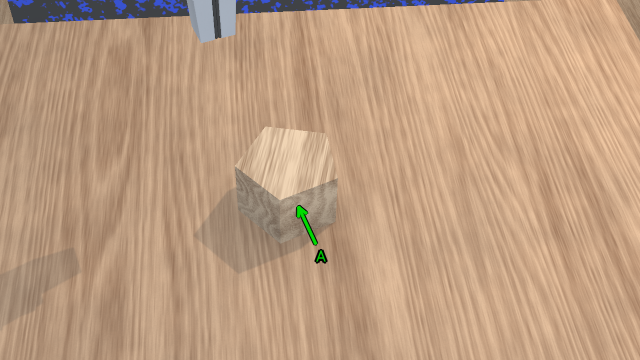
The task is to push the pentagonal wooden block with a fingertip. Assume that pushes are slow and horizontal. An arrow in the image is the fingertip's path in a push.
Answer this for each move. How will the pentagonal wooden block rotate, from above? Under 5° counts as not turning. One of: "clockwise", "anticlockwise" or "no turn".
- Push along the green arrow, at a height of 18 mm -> no turn
